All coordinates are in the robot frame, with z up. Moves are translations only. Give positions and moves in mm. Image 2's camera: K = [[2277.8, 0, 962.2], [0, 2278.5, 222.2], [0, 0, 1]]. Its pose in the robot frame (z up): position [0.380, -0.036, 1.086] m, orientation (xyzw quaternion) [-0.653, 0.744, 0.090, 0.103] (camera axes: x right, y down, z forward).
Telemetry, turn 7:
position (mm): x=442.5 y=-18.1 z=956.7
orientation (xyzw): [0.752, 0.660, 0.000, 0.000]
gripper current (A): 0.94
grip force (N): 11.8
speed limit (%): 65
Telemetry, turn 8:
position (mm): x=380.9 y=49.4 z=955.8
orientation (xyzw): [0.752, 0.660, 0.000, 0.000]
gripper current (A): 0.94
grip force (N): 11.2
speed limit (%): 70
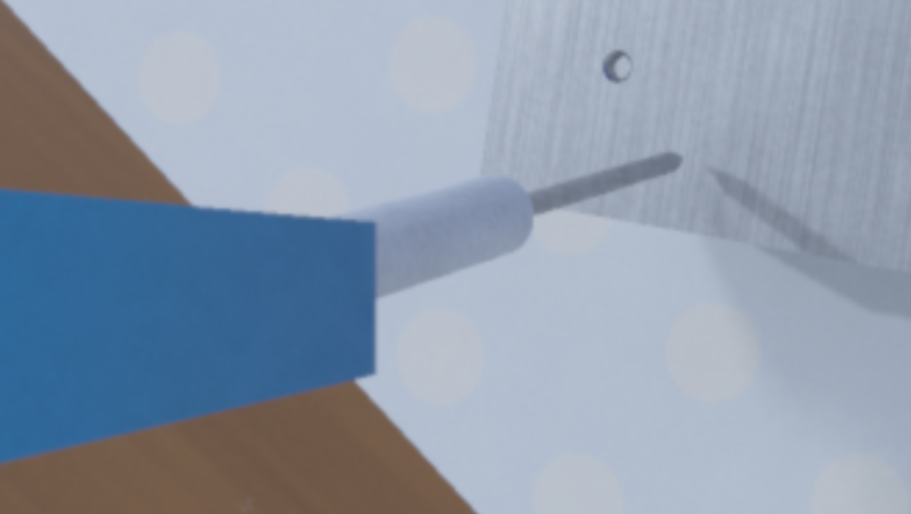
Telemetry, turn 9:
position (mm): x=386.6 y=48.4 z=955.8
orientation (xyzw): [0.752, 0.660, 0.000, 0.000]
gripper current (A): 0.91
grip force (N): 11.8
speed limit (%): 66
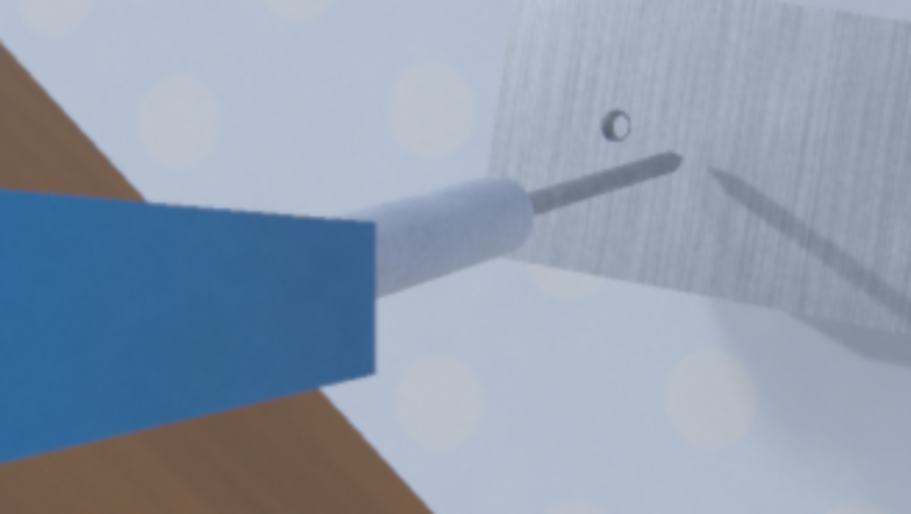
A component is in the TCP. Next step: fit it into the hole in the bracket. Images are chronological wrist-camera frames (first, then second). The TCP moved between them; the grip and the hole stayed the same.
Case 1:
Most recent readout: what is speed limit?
66%
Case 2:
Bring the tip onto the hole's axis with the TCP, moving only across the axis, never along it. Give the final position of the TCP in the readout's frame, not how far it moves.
x=390.8 y=55.8 z=955.8
